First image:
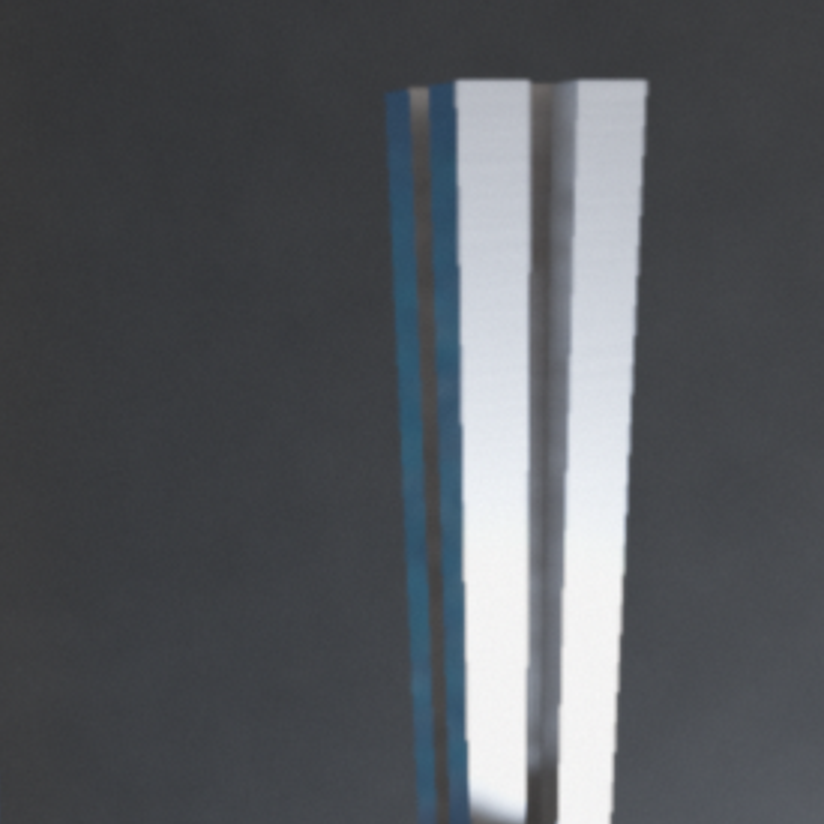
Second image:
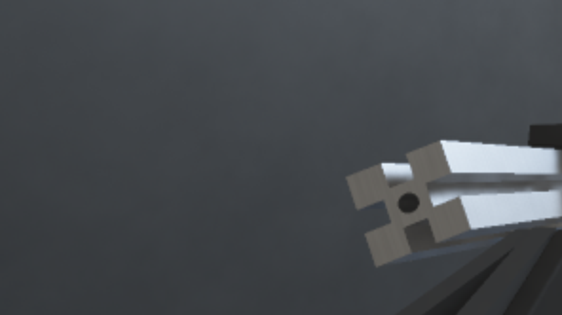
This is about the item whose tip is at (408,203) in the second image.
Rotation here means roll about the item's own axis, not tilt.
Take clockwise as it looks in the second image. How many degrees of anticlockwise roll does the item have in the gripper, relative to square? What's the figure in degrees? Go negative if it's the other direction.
24.8

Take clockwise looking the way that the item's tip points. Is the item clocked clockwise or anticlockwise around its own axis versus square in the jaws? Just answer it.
Clockwise

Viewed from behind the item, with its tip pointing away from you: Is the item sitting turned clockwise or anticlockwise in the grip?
Clockwise

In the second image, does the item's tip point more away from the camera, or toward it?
Toward

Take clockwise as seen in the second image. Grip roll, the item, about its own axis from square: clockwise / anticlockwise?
Anticlockwise
